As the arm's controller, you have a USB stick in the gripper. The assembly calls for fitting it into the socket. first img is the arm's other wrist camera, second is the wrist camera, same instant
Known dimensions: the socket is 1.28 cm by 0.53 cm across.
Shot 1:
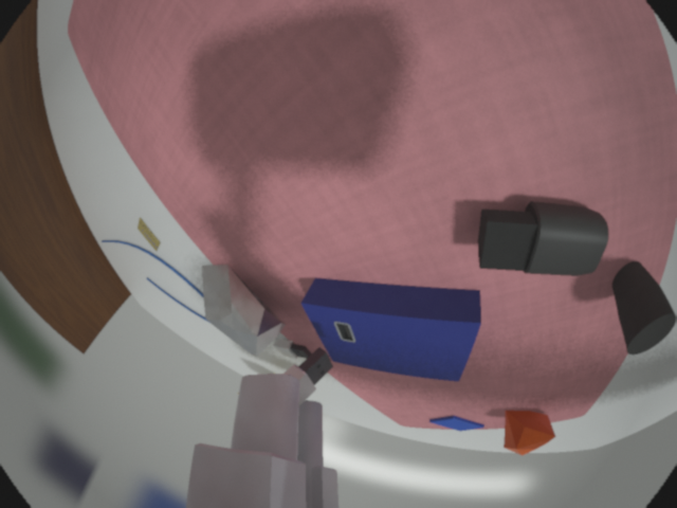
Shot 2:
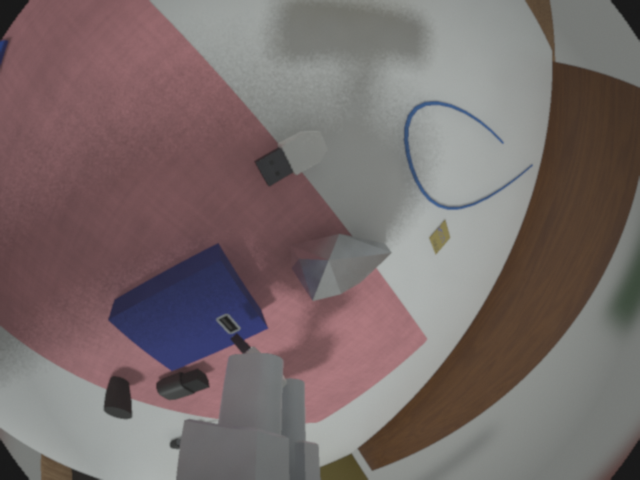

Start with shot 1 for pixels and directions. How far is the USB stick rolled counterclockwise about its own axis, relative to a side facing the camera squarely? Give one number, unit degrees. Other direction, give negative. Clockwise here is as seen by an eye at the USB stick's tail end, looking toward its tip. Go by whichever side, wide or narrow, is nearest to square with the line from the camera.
32

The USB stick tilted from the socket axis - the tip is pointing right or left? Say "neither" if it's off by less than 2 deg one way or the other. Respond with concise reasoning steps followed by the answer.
Tip at (326, 357)
10 mm back along its center line: (309, 373)
If it were straight, that would be at (317, 378)
The difference has a component of 9.1 px left
At about 2.54 px/mm, that's 9.1 / 2.54 = 3.6 mm
Its tail end leans asin(3.6 / 10) = 21° that way, so its tip points right
So: right

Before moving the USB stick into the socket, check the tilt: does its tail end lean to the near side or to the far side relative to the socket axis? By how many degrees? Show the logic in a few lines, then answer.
Tip at (326, 357)
10 mm back along its center line: (309, 373)
If it were straight, that would be at (317, 378)
The difference has a component of 0.6 px to the far side
At about 0.68 px/mm, that's 0.6 / 0.68 = 0.9 mm
Its tail end leans asin(0.9 / 10) = 5° that way, so its tip points to the near side
So: far side, 5 deg

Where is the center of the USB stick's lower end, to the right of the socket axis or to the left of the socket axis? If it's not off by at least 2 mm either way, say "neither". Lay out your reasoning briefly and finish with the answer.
Tip at (326, 357), socket at (345, 332)
Gap along the axis ≈ 13.2 mm
Pushed straight in, it lands at (337, 331)
Its miss has a component of 7.1 px left
Scale that way ≈ 2.31 px/mm
Offset = 7.1 / 2.31 = 3.1 mm
So: left

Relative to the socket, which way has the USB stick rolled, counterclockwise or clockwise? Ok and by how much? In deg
0 deg

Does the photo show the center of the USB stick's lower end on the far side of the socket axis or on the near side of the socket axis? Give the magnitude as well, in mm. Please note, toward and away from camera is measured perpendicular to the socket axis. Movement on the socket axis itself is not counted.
far side, 1.8 mm

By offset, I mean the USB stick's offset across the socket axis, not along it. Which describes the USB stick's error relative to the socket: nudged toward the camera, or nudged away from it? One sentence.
It's nudged away from the camera.
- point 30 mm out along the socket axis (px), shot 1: (318, 395)
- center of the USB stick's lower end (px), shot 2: (239, 341)
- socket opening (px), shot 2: (228, 324)
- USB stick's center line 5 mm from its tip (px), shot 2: (244, 347)
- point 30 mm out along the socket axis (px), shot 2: (240, 374)
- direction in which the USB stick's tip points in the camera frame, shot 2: [-0.73, -0.33, 0.61]
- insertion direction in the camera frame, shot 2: [-0.42, -0.47, 0.78]
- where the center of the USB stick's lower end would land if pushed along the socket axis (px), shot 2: (234, 321)

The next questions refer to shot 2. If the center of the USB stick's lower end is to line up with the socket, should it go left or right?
left

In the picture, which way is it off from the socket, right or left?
right
